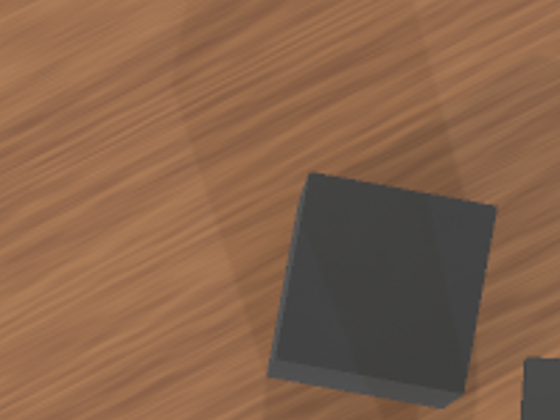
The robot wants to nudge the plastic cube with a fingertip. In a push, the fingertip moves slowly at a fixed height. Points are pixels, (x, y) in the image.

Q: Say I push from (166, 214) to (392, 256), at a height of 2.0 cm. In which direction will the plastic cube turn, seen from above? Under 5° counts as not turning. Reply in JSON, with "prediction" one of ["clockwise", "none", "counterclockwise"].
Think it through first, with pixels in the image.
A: In the image, it goes mostly right.
The center of mass is at (378, 294).
The push's line passes above the center of mass.
Pushing right, above the center of mass, turns it clockwise.
Answer: {"prediction": "clockwise"}
